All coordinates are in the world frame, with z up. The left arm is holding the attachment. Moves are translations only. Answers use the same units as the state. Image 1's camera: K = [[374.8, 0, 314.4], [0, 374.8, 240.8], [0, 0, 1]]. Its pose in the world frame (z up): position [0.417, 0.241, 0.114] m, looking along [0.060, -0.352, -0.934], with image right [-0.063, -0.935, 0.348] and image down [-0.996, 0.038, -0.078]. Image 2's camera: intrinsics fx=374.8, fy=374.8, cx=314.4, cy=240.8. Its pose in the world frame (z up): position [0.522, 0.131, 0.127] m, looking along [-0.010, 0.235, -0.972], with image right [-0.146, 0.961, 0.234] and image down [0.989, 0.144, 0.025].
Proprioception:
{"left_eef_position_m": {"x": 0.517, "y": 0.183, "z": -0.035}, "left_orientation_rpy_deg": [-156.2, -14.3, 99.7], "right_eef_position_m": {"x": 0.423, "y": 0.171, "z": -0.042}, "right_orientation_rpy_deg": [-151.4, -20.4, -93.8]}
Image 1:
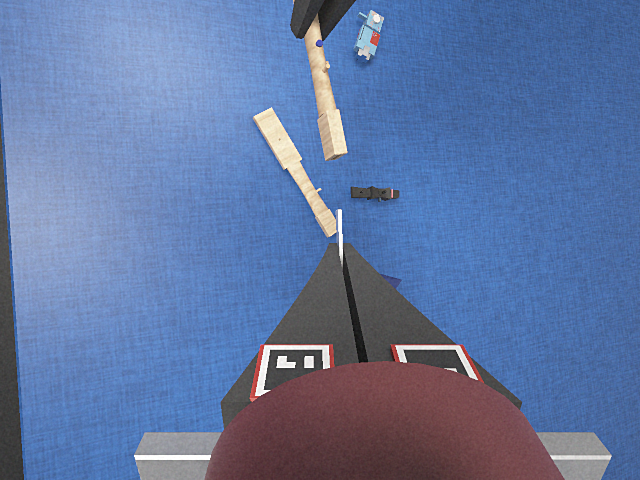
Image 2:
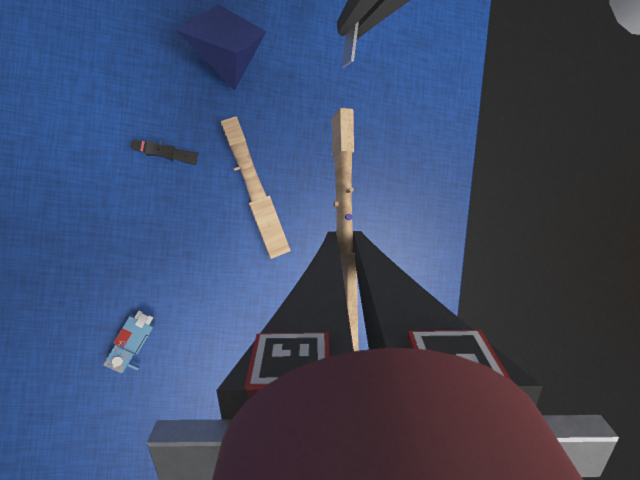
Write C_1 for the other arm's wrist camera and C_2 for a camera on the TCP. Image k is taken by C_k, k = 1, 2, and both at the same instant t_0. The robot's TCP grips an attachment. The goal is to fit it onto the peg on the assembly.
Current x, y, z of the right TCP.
{"x": 0.423, "y": 0.171, "z": -0.042}

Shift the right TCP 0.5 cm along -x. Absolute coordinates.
{"x": 0.418, "y": 0.171, "z": -0.042}
